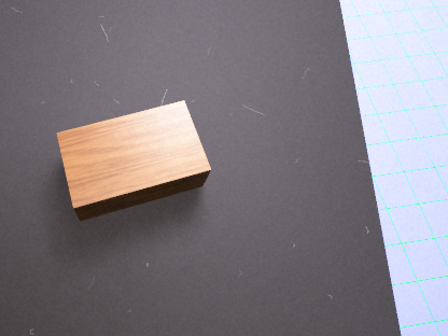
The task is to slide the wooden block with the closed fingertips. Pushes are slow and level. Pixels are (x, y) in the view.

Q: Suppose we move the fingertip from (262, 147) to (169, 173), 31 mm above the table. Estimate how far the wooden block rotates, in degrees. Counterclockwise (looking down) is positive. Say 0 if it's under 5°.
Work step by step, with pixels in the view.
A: In the view, it goes mostly left.
The center of mass is at (132, 160). Projected to the push's height, it's at (132, 153).
The push's line passes below the center of mass.
Pushing left, below the center of mass, turns it clockwise.
Answer: -15
